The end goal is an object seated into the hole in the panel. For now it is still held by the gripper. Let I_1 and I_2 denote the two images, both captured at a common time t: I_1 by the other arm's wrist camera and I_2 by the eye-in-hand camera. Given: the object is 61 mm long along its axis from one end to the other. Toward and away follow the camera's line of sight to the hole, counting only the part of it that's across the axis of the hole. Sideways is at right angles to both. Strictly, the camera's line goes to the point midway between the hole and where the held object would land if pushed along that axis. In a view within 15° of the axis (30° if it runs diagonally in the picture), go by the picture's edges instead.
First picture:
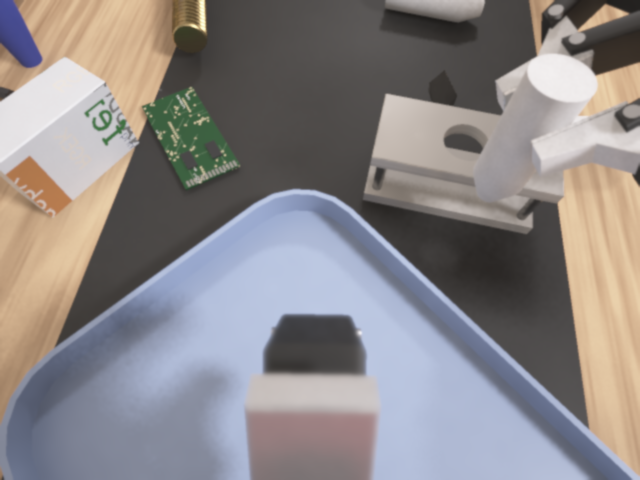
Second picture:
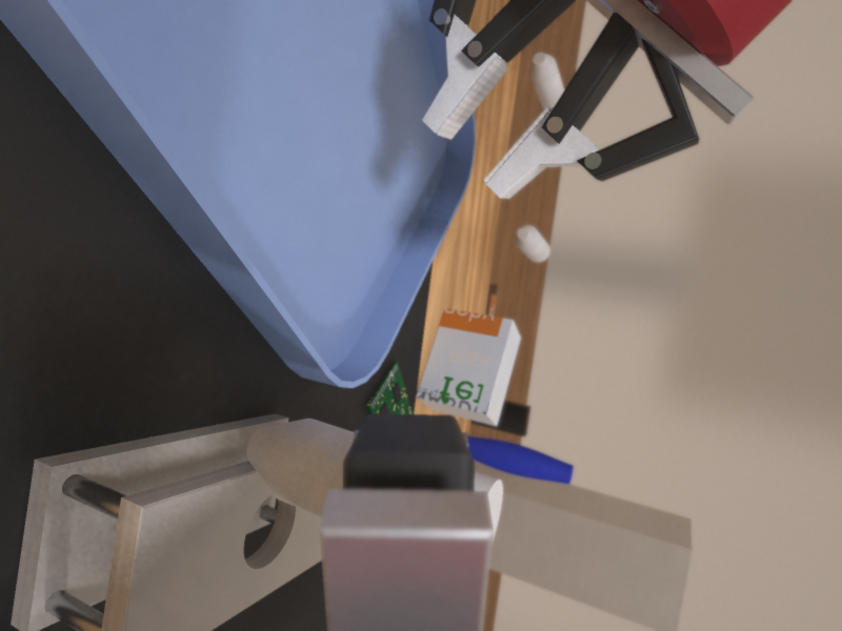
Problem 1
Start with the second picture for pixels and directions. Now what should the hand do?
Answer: Move the object 18.4 mm toward the bottom of the picture and 20.9 mm to the far side. Then guide it straight in.
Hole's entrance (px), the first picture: [466, 142]
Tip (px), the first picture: [487, 193]
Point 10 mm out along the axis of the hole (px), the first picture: [474, 127]
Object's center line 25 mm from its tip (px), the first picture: [511, 155]
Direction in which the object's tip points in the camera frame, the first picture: [-0.03, 0.47, 0.88]
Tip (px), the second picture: [259, 445]
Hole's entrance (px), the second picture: [271, 529]
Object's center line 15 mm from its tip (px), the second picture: [307, 462]
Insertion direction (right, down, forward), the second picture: [-0.90, -0.16, 0.41]
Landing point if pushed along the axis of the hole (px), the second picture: [258, 444]
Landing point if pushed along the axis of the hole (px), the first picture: [487, 193]
